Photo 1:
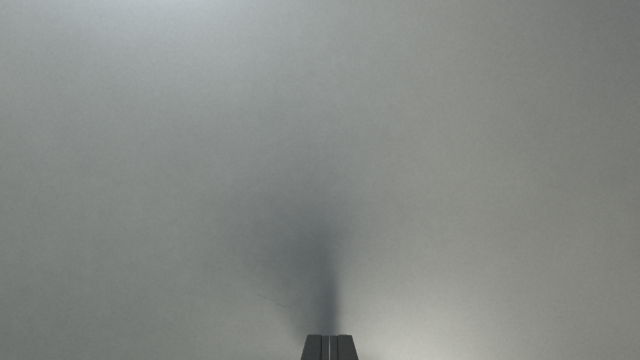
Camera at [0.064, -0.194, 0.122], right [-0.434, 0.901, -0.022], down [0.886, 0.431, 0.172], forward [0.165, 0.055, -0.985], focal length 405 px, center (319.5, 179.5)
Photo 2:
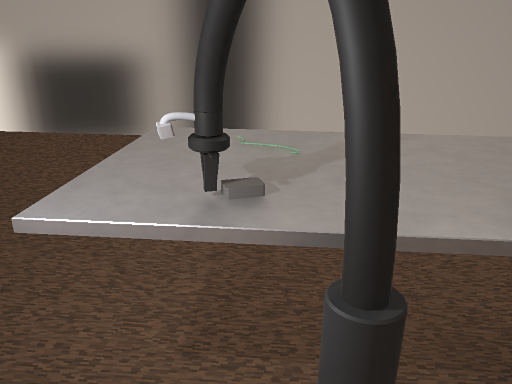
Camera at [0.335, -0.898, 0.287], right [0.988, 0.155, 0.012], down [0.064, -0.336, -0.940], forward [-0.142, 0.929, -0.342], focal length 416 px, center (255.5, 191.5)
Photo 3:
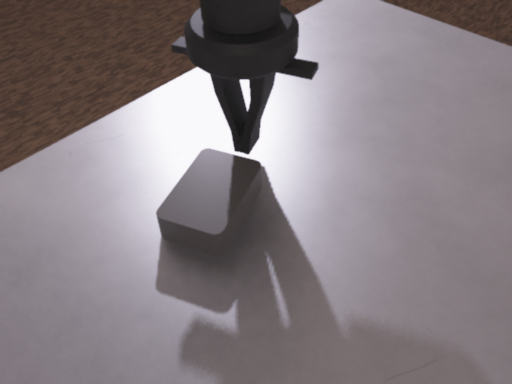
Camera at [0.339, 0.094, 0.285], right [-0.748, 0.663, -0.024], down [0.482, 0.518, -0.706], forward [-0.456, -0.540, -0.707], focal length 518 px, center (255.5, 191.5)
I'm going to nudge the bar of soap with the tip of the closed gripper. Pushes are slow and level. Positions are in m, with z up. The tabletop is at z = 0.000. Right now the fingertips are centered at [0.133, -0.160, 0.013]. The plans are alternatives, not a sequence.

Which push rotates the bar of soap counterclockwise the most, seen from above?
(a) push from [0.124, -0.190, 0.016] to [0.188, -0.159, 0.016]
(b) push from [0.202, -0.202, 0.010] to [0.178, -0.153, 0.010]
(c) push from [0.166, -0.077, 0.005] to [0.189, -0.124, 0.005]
(a)

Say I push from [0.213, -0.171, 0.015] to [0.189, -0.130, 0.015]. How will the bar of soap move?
It slides along with almost no turn.

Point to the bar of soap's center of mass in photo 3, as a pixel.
[212, 198]

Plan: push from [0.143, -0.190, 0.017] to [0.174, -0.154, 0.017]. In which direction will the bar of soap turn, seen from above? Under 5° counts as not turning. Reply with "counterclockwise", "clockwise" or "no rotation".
no rotation

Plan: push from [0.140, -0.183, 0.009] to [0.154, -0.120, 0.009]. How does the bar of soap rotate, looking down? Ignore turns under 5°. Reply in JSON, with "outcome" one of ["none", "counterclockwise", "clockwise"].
{"outcome": "clockwise"}

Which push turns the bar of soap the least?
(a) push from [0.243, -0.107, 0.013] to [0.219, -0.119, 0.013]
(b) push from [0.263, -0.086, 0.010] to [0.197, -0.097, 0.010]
(a)
